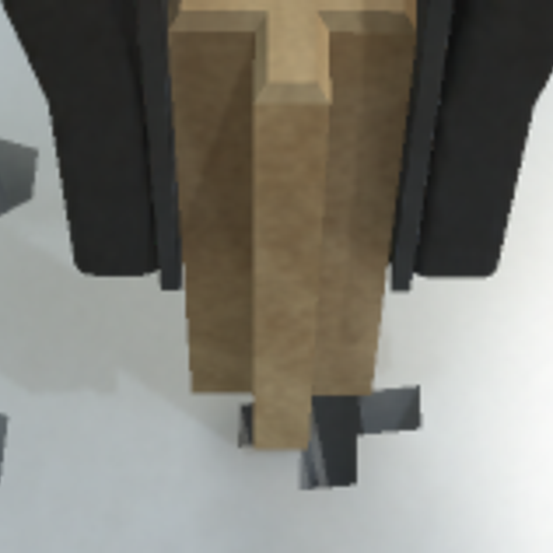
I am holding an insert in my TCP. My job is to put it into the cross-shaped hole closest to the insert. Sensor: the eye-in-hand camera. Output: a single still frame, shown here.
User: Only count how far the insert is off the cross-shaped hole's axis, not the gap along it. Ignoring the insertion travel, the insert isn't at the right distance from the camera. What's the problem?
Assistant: It's too far from the camera.
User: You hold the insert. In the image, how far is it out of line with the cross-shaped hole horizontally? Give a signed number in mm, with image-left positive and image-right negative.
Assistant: +3 mm
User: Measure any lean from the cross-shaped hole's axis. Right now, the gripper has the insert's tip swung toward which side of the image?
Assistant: Left
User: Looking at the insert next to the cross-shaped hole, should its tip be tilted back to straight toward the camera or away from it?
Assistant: Its tip should be tilted back toward the camera.
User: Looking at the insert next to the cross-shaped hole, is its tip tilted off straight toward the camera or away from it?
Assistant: Its tip is tilted off away from the camera.
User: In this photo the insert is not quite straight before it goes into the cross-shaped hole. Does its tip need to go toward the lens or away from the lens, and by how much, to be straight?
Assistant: Toward the lens, 12°
